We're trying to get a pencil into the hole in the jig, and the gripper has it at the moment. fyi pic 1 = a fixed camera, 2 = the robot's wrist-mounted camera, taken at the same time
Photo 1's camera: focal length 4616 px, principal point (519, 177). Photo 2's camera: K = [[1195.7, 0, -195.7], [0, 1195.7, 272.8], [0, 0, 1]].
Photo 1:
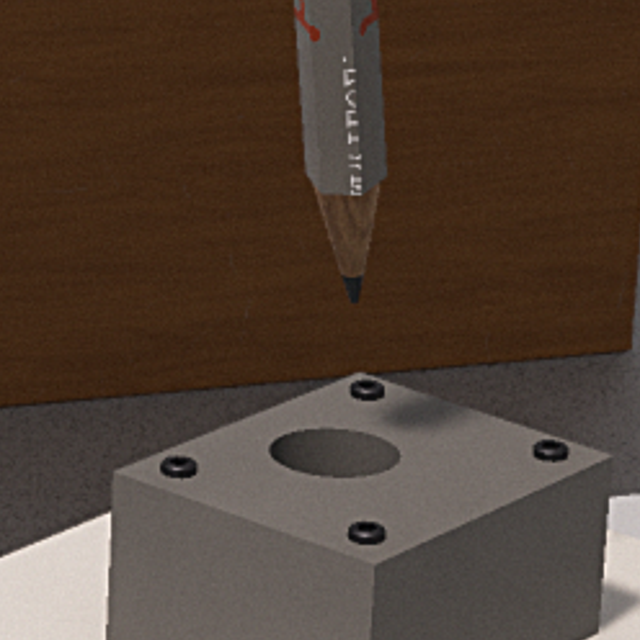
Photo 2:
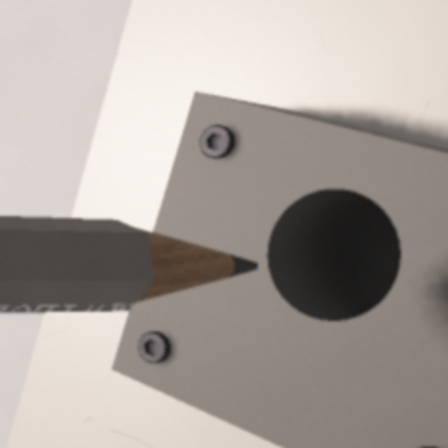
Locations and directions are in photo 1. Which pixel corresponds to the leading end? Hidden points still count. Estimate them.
(354, 301)

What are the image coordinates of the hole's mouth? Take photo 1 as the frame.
(334, 452)

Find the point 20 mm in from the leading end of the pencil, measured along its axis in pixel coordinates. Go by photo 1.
(345, 163)

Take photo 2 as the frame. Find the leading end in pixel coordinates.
(255, 266)

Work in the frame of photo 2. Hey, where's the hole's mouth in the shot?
(331, 254)

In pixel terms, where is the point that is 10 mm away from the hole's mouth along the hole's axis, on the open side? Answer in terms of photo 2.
(294, 254)

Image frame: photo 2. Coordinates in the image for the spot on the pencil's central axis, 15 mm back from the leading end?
(148, 265)

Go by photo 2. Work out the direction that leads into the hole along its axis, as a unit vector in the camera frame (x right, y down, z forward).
[0.73, -0.01, 0.69]

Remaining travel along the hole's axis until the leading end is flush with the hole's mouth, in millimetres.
20 mm

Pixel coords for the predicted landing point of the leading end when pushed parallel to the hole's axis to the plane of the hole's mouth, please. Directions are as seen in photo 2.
(332, 265)

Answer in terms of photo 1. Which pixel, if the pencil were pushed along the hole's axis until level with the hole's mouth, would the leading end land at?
(345, 454)

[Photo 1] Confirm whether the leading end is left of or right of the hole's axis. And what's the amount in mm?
1 mm right

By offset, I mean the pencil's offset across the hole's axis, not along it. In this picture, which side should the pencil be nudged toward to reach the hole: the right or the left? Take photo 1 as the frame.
It should be nudged toward the left.

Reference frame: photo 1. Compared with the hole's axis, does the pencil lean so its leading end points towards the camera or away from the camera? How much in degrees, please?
16 degrees away

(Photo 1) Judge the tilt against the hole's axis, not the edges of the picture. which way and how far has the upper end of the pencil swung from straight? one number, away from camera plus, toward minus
-16°

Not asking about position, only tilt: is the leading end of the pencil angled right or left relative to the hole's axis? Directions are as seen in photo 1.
right

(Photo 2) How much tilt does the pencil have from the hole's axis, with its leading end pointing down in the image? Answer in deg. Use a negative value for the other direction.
0

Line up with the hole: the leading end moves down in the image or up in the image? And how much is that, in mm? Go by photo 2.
1 mm up
